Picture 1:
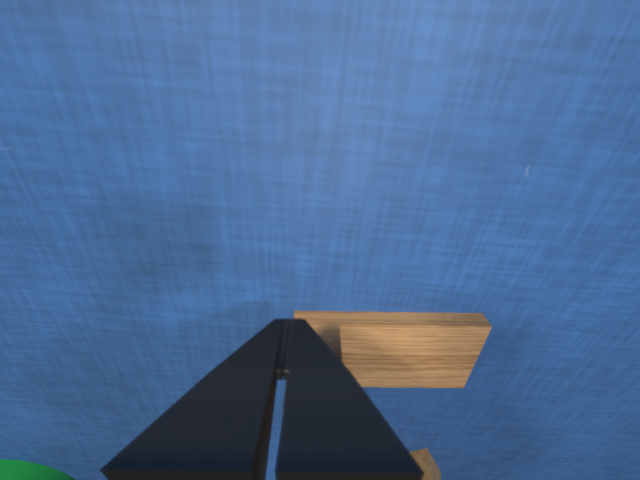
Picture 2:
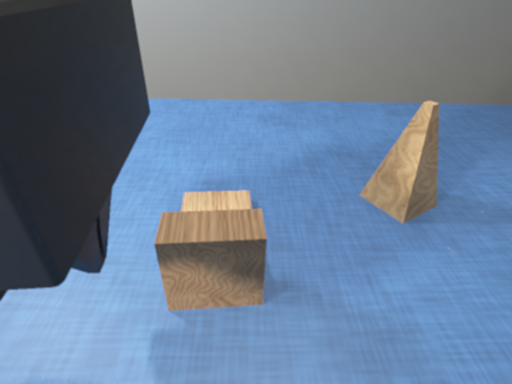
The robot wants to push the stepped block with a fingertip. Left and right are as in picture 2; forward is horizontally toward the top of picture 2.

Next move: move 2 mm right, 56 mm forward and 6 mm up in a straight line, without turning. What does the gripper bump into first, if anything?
Nothing
